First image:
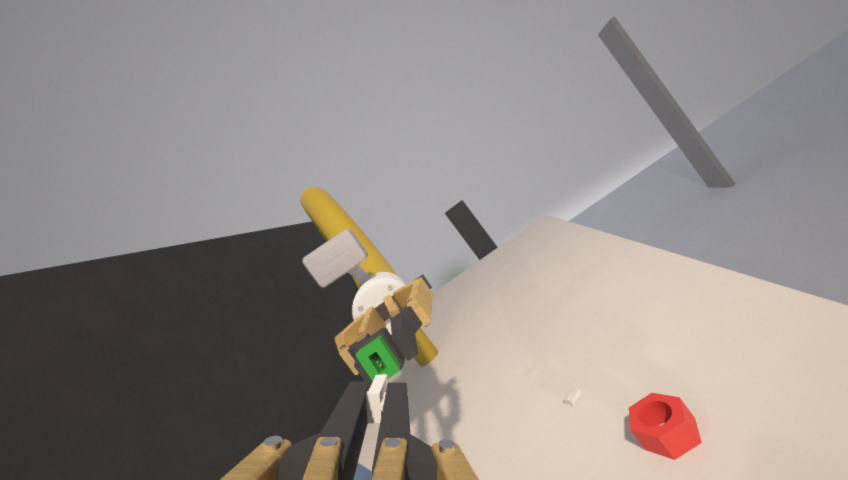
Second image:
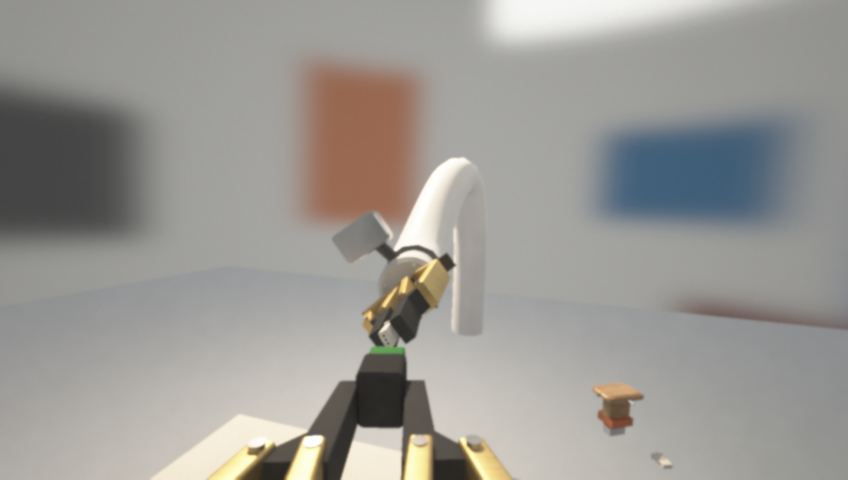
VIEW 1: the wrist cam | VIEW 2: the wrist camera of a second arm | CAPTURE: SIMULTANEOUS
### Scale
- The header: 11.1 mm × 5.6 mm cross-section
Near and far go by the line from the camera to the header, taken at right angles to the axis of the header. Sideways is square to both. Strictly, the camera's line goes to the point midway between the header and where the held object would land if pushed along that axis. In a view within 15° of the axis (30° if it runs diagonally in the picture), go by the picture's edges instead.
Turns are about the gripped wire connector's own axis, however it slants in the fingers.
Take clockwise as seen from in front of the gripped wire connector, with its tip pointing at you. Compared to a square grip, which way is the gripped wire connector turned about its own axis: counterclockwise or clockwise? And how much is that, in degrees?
Clockwise, 6 degrees
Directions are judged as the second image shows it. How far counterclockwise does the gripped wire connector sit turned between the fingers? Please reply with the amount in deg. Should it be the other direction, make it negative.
-6
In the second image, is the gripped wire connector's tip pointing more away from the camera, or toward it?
Toward
